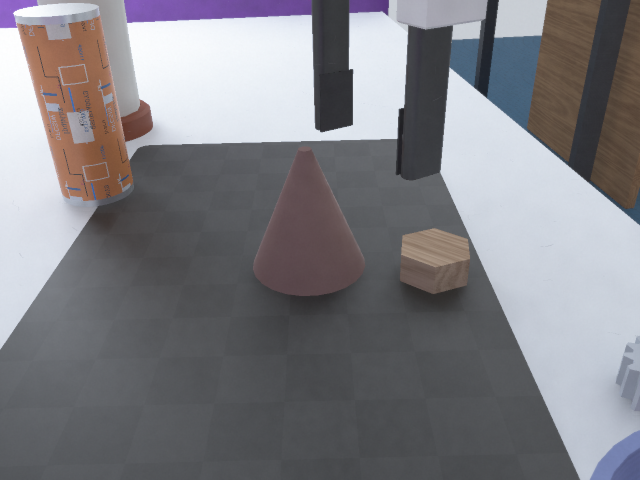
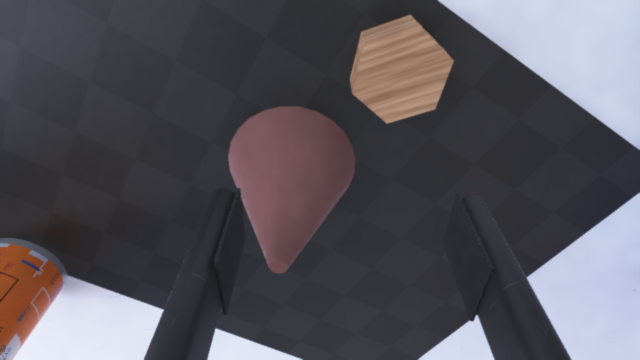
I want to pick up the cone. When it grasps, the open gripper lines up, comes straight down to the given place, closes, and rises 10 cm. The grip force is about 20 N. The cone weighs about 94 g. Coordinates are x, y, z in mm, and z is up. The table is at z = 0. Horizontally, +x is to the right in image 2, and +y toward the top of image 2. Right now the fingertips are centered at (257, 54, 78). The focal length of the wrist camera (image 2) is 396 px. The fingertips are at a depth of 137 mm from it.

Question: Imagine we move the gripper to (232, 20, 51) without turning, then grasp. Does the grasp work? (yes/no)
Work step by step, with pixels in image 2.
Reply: Open fingertips: (205, 233) and (363, 237)
Their height above the table: 51 mm
Way in: clear.
The fingers overlap it by 25 mm from their tips.
Width at the pads: 26 mm
Once gripped, the pads press on it about 20° from head-on.
Weight: about 94 g
Center of mass: (289, 187), 3 mm horizontally from the middle of where it's gripped
The pads can hold that.
Answer: yes
